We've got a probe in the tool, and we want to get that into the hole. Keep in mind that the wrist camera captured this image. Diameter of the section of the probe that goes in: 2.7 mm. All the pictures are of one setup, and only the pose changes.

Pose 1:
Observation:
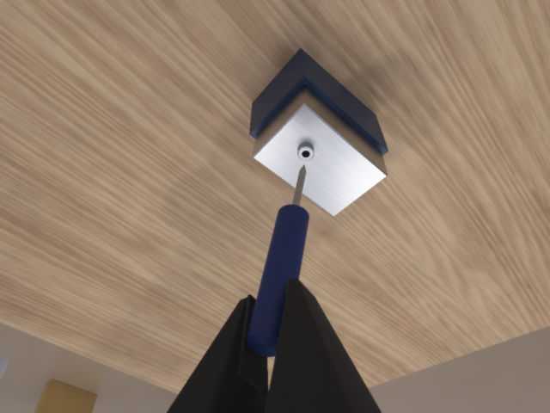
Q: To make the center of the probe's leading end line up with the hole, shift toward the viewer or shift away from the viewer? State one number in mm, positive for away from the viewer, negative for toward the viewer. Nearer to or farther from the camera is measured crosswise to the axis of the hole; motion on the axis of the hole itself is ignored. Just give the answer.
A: 1.7
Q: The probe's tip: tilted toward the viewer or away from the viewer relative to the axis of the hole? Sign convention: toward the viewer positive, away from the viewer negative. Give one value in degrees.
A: 6
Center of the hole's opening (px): (305, 154)
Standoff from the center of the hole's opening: 10.5 mm

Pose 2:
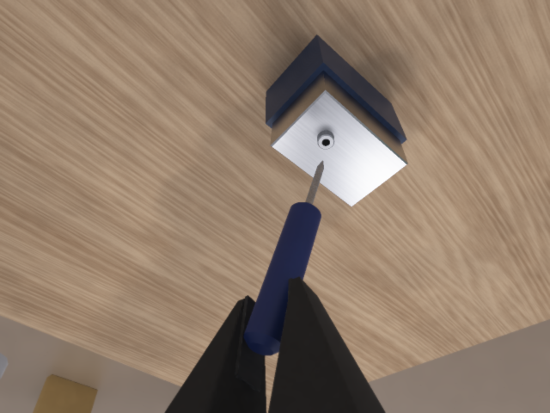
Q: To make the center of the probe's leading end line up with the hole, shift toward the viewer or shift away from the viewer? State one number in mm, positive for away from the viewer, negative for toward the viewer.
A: -0.2
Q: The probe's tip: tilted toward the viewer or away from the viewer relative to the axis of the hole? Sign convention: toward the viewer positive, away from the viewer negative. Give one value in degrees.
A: 6
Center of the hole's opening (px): (325, 142)
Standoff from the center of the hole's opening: 12.4 mm

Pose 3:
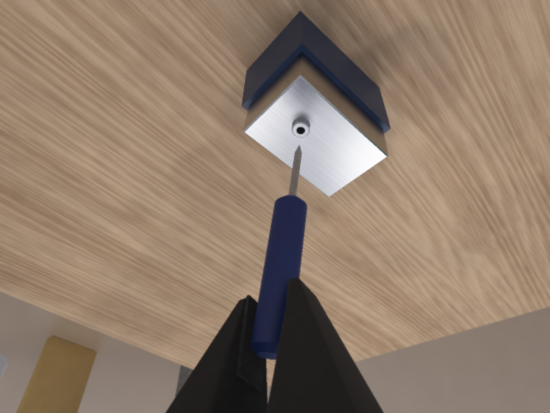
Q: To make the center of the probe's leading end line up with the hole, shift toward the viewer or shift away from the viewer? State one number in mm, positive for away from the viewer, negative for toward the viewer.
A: -1.6
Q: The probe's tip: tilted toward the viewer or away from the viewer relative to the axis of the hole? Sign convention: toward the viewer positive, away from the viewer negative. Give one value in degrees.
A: 11
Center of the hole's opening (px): (300, 130)
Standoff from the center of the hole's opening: 7.3 mm

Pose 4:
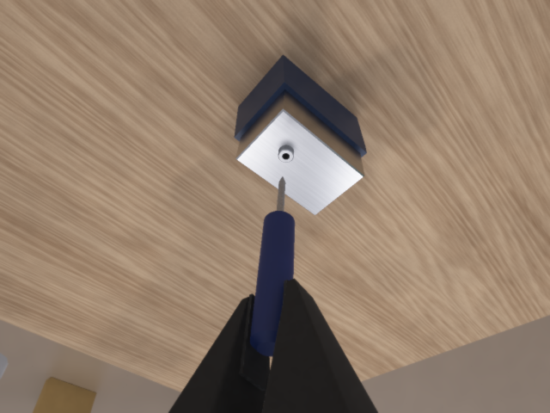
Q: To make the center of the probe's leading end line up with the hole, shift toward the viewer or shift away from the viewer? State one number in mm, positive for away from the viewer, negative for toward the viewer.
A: 1.1
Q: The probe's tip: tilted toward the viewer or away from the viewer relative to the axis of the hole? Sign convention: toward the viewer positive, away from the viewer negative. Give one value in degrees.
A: 0
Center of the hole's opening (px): (285, 156)
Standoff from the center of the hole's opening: 16.7 mm

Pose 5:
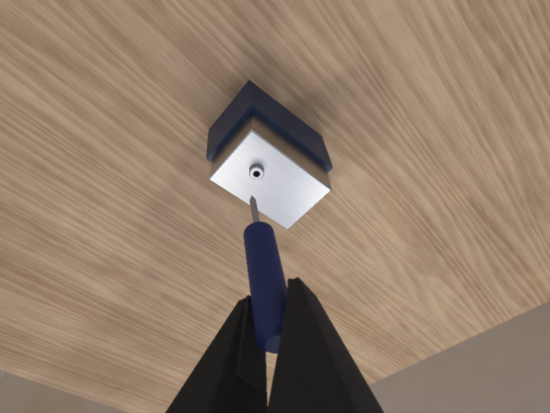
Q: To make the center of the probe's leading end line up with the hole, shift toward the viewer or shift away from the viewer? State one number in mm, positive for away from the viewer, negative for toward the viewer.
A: 2.1
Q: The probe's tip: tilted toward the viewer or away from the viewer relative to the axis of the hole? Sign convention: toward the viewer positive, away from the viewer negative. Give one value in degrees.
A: -5
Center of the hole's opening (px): (256, 174)
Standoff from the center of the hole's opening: 20.5 mm

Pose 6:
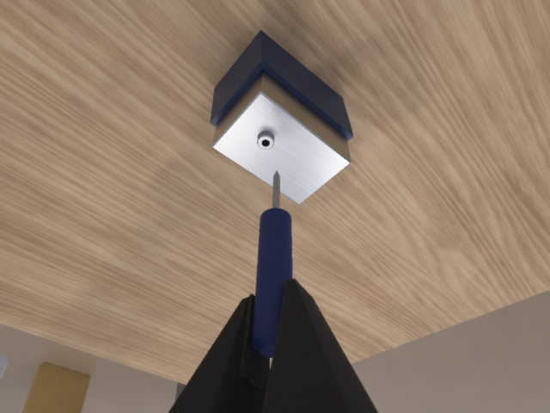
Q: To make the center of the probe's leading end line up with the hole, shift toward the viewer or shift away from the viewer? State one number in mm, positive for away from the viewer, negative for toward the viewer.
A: -6.8
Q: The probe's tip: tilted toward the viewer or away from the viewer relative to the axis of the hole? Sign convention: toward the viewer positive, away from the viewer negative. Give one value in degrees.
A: 0
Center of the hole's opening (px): (265, 143)
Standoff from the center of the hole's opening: 8.6 mm

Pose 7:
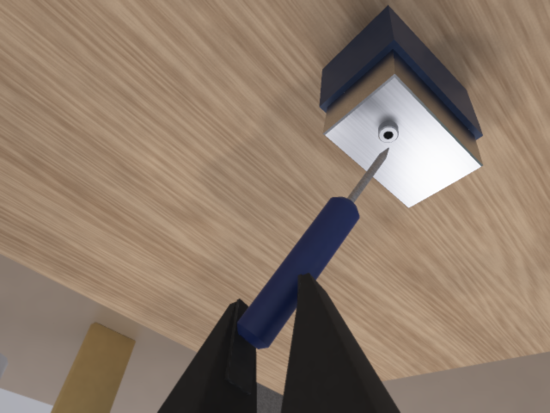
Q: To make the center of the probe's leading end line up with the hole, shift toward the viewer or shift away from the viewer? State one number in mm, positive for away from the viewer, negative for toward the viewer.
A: 0.0
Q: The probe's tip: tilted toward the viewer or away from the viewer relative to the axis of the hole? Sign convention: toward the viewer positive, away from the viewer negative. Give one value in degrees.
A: 13
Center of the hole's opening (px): (388, 135)
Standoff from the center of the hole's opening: 7.4 mm

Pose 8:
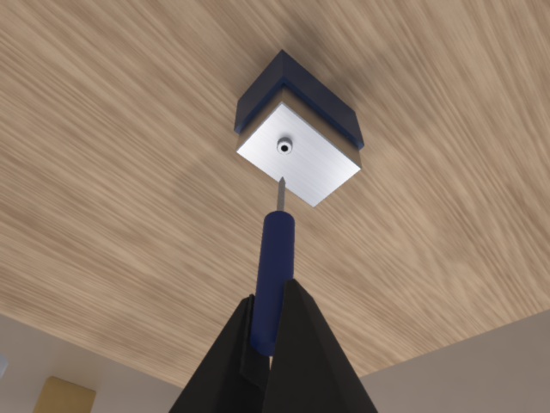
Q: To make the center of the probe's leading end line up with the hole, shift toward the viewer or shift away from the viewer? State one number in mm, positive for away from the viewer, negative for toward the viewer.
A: 0.0
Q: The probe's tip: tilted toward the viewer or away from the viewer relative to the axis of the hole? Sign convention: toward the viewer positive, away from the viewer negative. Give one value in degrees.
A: 0
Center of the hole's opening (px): (284, 148)
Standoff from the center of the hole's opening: 21.4 mm
